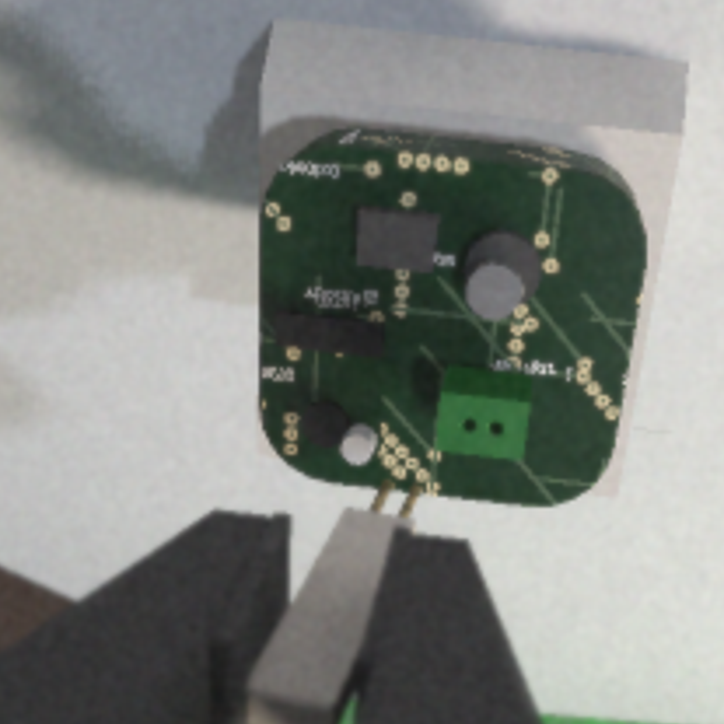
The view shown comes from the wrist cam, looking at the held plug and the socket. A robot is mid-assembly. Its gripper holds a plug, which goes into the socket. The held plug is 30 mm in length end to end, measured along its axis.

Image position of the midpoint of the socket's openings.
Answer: (482, 427)

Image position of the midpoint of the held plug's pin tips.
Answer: (401, 487)

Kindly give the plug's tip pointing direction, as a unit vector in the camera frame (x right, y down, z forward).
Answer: [0.22, -0.56, 0.80]

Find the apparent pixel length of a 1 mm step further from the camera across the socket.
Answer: 9.8

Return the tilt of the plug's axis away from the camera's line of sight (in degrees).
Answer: 34°

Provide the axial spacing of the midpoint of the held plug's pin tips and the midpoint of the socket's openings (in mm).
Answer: 10.9 mm

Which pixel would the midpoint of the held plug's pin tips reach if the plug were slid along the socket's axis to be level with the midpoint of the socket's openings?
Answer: (415, 439)

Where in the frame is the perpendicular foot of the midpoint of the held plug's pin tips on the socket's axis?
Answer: (475, 474)

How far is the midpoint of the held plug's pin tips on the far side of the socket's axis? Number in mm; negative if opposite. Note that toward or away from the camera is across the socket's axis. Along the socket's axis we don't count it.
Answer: 2.7

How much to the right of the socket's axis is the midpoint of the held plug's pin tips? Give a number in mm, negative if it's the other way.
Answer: -6.0

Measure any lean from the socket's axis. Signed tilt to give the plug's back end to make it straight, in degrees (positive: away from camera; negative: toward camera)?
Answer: -7°

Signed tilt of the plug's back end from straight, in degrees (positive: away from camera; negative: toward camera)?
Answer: +7°

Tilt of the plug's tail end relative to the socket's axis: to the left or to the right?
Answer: Left

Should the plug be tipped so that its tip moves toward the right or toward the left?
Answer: Its tip should move toward the left.
